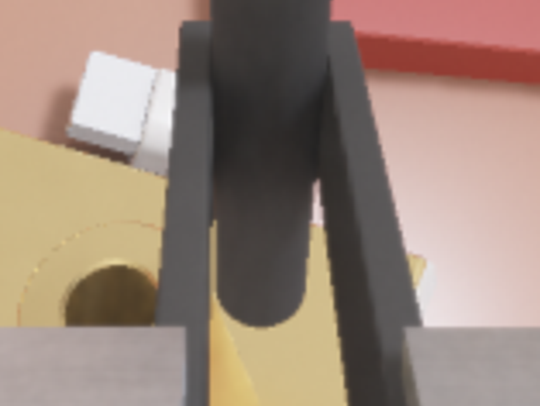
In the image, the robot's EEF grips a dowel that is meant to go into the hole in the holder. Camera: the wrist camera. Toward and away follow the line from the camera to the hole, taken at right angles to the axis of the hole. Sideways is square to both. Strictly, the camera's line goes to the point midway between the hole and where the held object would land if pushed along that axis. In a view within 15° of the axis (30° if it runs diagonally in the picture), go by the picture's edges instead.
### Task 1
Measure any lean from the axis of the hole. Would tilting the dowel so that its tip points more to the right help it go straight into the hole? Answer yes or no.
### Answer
yes

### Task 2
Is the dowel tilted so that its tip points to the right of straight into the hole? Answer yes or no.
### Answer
no

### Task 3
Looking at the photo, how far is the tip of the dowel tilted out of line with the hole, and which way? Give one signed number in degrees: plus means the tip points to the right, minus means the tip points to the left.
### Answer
-10.3°

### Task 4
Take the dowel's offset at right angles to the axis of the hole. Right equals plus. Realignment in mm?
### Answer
-16.4 mm

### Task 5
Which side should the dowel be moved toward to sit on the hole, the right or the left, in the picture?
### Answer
left

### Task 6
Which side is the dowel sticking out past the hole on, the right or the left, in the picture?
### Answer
right

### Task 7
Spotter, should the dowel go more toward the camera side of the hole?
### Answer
No
